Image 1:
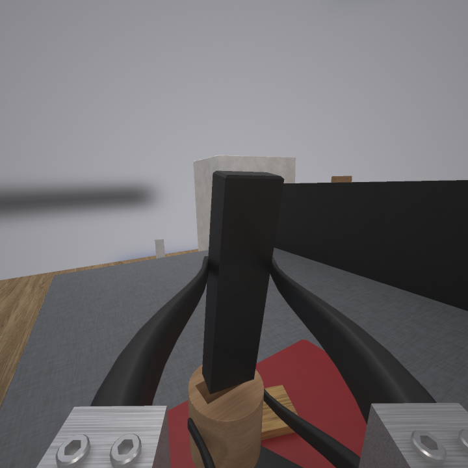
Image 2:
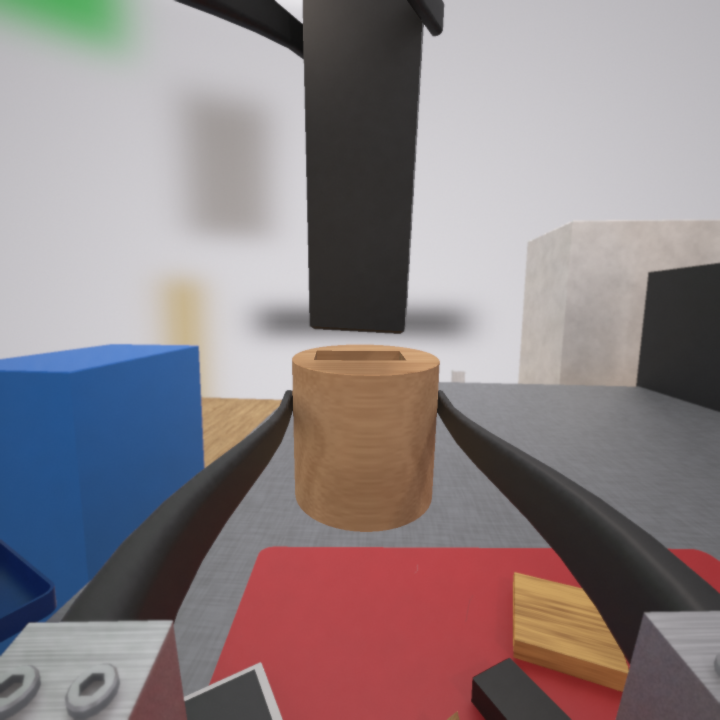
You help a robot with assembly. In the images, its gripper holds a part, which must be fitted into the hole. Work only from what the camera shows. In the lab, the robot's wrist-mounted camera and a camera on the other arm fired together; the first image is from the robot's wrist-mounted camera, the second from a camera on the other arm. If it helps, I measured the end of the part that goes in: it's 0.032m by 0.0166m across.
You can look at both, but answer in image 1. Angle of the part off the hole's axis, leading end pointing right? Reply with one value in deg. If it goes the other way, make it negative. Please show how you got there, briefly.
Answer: Leading end at (227, 377)
50 mm back along its center line: (233, 318)
If it were straight, that would be at (228, 313)
The difference has a component of 5.1 px right
At about 1.59 px/mm, that's 5.1 / 1.59 = 3.2 mm
Its back end leans asin(3.2 / 50) = 4° that way, so its leading end points left
Final answer: -4
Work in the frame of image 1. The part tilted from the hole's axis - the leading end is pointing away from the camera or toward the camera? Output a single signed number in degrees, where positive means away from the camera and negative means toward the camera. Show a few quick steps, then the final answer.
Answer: If it were straight, the part would be seen about 45° from end-on
It's seen about 40° from end-on
Its back end leans 45 - 40 = 5° toward the camera, so its leading end points away from the camera
Final answer: 5
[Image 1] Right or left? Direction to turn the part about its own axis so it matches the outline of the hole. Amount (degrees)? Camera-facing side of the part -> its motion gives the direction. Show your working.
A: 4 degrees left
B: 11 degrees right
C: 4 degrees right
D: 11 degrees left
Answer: Across its leading end, its midline runs from (207, 384) to (246, 371)
Matched to the hole, that would run from (209, 387) to (244, 368)
So it's rolled about 11° left
Final answer: B
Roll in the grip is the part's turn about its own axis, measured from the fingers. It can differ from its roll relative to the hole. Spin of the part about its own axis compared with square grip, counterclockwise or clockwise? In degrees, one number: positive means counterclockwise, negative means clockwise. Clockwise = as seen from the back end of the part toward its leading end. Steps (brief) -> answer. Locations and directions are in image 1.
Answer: Across its leading end, its midline runs from (207, 384) to (246, 371)
Square in the fingers, that would run from (206, 376) to (248, 378)
So it's rolled about 23° counterclockwise
Final answer: 23
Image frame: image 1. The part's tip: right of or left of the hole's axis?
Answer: right
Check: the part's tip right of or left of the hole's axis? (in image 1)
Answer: right
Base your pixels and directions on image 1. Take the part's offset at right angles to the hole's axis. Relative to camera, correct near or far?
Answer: Far
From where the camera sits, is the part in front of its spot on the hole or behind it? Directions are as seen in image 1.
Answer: in front
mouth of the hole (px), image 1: (221, 383)
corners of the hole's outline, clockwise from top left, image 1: (195, 385), (232, 365), (247, 380), (207, 404)
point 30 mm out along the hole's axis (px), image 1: (221, 348)
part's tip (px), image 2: (359, 326)
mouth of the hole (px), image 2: (359, 355)
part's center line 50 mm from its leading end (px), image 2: (362, 170)
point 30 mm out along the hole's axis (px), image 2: (360, 274)
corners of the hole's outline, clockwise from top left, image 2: (316, 350), (399, 351), (406, 360), (313, 360)
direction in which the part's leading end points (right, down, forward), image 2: [-0.01, 0.95, 0.32]
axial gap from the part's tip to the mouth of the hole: 12.0 mm
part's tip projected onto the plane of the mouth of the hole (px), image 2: (359, 360)
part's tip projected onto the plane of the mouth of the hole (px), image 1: (227, 391)
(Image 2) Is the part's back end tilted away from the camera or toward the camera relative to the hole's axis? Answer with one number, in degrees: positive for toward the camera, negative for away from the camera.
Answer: 6
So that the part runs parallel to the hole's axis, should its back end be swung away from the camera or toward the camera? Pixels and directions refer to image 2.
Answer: away
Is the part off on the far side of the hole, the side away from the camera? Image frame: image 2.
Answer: No
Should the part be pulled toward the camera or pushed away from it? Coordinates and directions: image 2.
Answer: pushed
